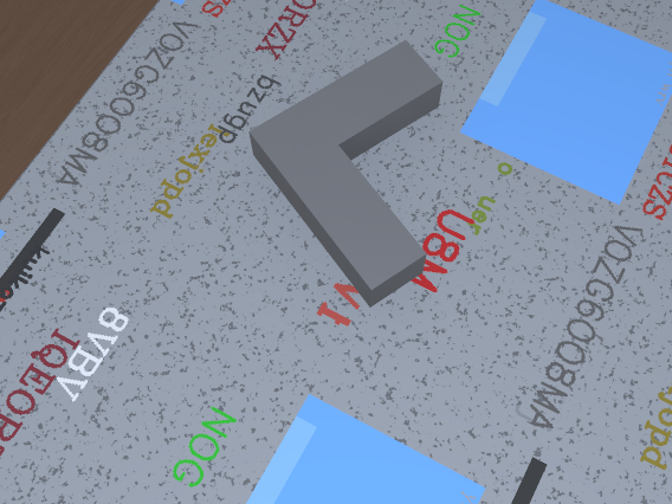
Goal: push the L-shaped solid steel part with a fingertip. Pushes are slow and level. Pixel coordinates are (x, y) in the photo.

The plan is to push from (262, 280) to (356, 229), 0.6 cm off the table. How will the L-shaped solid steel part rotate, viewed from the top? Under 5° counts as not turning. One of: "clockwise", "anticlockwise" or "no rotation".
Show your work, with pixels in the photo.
In the photo, it goes mostly right.
The center of mass is at (350, 162). Projected to the push's height, it's at (350, 167).
The push's line passes below the center of mass.
Pushing right, below the center of mass, turns it counterclockwise.
Answer: anticlockwise
